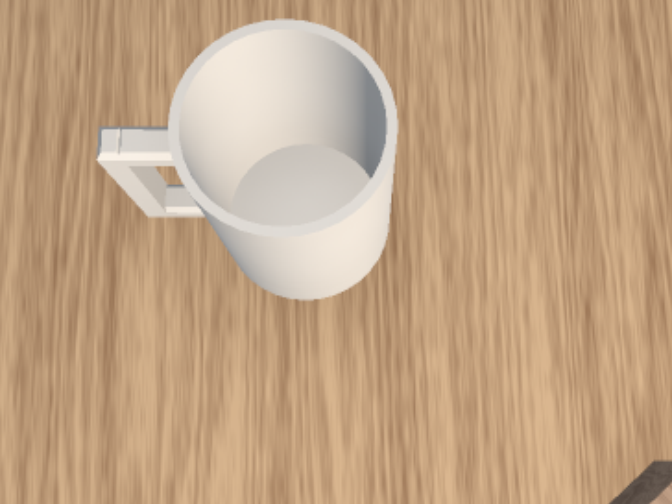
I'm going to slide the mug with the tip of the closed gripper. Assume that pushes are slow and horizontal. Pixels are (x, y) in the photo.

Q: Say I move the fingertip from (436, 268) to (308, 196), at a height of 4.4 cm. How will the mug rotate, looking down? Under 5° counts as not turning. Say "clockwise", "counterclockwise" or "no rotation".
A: no rotation
